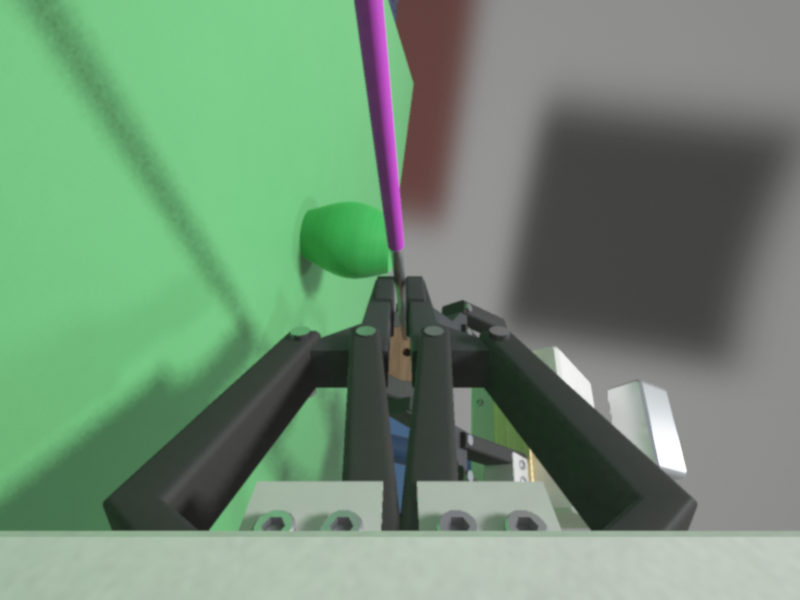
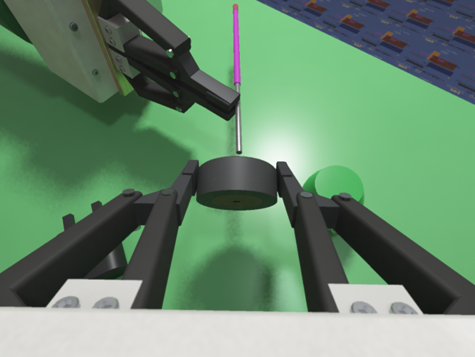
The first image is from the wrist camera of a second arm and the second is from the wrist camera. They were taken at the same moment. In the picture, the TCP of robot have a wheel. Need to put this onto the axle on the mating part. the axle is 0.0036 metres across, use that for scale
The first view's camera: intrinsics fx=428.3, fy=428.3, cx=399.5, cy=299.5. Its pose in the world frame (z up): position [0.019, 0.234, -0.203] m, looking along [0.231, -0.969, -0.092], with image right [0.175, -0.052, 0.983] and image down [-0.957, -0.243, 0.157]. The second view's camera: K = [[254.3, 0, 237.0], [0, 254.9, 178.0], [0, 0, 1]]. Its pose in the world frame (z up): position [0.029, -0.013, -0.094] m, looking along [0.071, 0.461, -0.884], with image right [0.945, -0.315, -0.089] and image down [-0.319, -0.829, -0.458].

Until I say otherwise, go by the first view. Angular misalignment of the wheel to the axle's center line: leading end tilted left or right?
right
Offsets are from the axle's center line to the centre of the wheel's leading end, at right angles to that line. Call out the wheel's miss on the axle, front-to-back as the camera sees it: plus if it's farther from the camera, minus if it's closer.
-1.2 mm
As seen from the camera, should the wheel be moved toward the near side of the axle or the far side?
far
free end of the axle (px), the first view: (406, 336)
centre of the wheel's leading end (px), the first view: (407, 352)
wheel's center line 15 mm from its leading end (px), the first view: (401, 366)
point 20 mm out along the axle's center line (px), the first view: (408, 357)
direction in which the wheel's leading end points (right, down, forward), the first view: [0.14, -0.53, -0.84]
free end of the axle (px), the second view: (239, 152)
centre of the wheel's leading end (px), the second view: (237, 171)
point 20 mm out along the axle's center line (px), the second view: (239, 183)
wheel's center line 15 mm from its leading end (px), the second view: (236, 198)
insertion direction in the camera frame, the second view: [-0.02, -0.85, 0.52]
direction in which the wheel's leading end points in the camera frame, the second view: [0.02, -0.94, 0.34]
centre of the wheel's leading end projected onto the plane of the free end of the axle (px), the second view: (237, 153)
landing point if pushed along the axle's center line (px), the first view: (405, 339)
